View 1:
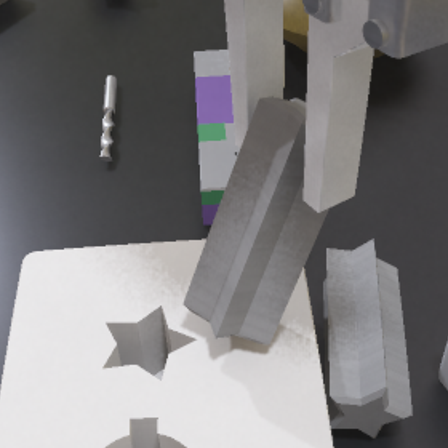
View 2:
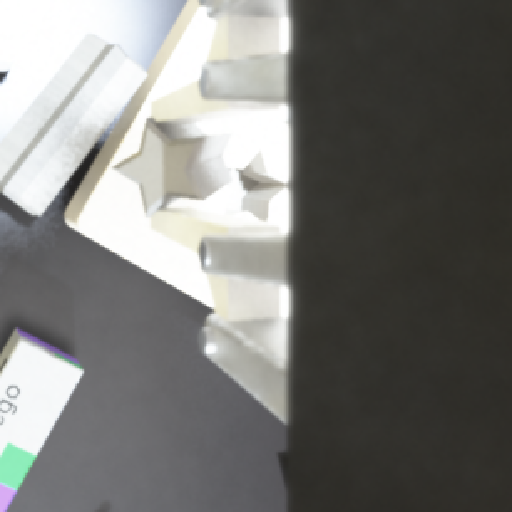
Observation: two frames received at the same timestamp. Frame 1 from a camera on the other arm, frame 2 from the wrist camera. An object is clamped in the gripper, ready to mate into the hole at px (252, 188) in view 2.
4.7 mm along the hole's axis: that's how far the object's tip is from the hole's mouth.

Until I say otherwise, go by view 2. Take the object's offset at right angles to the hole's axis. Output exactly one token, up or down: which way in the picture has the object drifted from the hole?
up
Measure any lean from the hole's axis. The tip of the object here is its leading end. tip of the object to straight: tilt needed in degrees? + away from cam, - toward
-28.1°
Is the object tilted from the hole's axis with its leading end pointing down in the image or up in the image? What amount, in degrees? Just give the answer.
up, 4.6°
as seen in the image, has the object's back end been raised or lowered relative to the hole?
it's been lowered.
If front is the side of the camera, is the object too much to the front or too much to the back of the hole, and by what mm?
Too much to the front, 18.2 mm.
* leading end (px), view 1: [228, 322]
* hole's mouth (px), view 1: [145, 342]
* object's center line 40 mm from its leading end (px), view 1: [289, 171]
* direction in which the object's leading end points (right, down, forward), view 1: [-0.31, 0.80, 0.51]
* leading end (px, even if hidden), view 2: [201, 155]
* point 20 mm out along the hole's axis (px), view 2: [280, 191]
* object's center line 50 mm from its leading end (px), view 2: [164, 167]
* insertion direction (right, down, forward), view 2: [-0.29, 0.00, 0.96]
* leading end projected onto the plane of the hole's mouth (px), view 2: [196, 155]
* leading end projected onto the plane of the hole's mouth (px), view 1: [228, 335]
